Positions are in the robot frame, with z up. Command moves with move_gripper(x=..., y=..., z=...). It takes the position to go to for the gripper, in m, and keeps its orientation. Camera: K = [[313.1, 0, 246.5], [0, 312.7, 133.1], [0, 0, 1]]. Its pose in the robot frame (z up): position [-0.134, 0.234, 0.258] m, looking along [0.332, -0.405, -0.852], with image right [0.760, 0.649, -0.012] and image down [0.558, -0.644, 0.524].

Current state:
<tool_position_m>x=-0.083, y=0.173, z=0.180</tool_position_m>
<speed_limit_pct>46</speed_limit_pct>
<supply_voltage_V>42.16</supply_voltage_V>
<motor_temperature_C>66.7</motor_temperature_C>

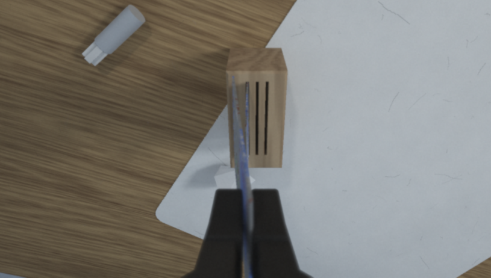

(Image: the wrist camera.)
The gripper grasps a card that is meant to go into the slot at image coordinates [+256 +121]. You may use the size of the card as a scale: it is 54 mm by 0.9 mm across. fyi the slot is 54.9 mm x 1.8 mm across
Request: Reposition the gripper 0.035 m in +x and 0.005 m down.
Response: move_gripper(x=-0.048, y=0.173, z=0.175)
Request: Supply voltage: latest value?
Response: 42.16 V
